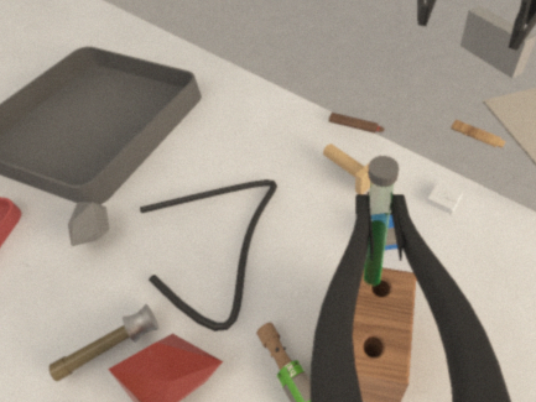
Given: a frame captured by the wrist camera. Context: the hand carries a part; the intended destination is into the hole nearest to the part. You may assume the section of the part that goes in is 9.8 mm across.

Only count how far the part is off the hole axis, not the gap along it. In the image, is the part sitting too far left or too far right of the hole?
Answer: Left

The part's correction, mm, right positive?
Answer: 5.7 mm
